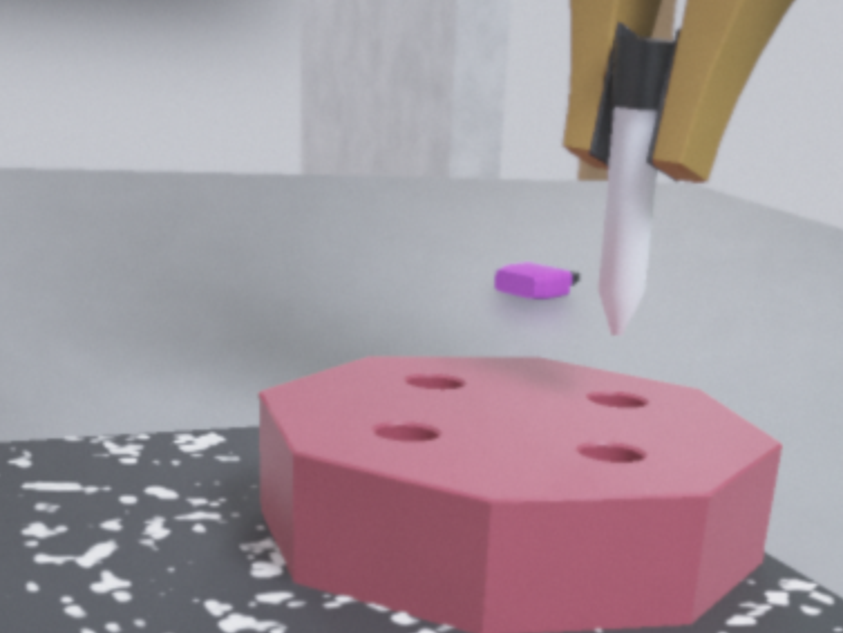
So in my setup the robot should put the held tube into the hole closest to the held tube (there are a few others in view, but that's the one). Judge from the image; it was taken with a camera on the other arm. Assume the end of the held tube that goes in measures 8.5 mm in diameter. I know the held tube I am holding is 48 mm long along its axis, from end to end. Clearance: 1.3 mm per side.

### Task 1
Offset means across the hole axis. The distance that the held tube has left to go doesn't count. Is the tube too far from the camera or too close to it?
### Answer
Too close to the camera, by 3.7 mm.
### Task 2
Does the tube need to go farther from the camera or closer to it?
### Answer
Farther from the camera, by 3.7 mm.
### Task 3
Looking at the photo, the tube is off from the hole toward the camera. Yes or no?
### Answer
Yes
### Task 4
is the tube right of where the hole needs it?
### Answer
no
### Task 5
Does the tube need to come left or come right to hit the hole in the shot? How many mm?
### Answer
Right, 1.6 mm
